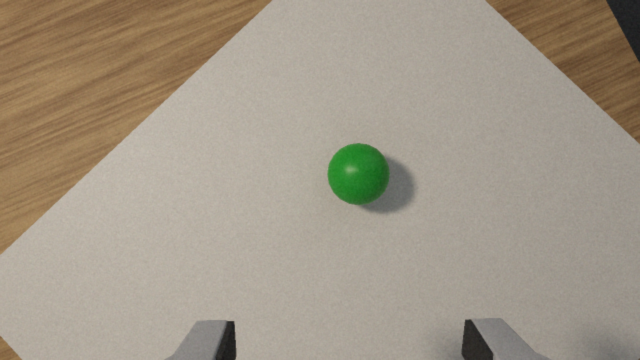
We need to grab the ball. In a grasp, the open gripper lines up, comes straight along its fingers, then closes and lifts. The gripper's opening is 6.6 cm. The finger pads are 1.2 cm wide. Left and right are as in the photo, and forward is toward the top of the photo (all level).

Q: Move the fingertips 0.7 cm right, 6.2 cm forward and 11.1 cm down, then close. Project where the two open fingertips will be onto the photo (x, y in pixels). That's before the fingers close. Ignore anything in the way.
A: (287, 170) and (398, 170)

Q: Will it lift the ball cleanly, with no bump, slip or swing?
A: Yes

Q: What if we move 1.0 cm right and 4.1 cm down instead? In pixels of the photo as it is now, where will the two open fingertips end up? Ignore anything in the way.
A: (283, 305) and (448, 304)

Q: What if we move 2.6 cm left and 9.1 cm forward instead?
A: (158, 34) and (370, 35)

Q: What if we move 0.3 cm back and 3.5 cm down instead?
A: (254, 315) and (427, 314)

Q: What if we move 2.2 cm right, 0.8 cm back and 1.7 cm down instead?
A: (311, 346) and (508, 344)

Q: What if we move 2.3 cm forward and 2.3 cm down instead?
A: (250, 250) and (435, 249)

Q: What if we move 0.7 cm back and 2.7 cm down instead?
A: (250, 332) and (434, 331)

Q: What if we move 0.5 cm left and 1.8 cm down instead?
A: (231, 320) and (426, 319)
